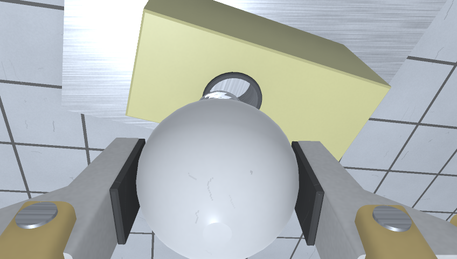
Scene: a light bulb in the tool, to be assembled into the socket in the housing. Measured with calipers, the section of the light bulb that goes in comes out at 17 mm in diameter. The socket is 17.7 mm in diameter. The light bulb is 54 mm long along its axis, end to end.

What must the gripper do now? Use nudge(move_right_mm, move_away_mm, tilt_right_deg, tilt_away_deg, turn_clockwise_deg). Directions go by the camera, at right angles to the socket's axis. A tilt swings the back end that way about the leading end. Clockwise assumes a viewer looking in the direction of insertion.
nudge(4.9, 0.4, 2, 12, 0)
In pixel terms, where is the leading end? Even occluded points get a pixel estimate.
(219, 114)
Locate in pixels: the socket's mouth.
(232, 101)
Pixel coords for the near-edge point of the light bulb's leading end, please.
(216, 91)
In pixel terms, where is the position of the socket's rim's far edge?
(235, 122)
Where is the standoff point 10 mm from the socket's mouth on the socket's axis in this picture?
(235, 117)
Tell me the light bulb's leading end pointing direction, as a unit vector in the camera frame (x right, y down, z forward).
[-0.02, -0.40, 0.91]
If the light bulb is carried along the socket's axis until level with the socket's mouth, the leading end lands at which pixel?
(218, 102)
